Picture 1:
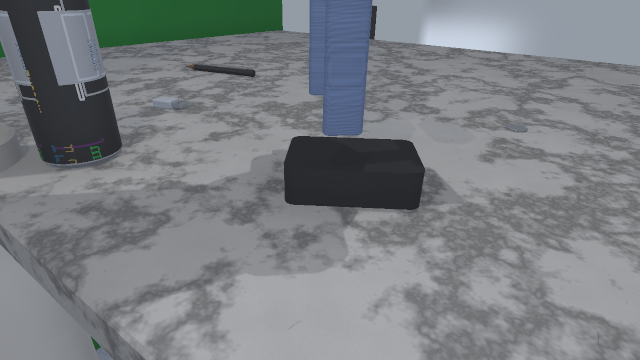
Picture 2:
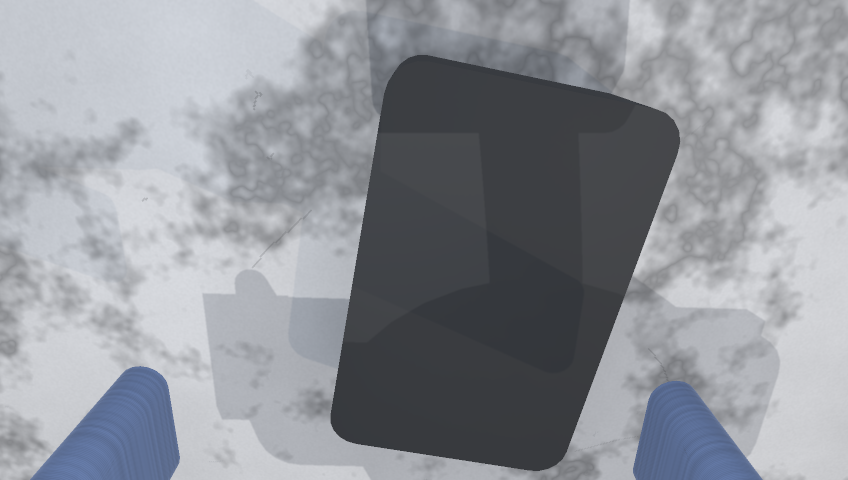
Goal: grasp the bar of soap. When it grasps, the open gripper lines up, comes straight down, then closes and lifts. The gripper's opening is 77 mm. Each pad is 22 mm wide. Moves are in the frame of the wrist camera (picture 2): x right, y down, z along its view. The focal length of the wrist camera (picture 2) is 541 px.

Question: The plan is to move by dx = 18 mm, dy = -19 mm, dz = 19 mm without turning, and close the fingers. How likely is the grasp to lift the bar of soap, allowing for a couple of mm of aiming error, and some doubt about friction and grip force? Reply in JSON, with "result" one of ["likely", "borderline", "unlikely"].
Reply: {"result": "borderline"}

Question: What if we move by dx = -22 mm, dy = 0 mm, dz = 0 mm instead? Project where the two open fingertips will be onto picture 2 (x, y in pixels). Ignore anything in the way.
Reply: (45, 418) and (508, 430)

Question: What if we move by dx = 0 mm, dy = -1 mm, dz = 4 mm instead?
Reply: (188, 406) and (628, 417)
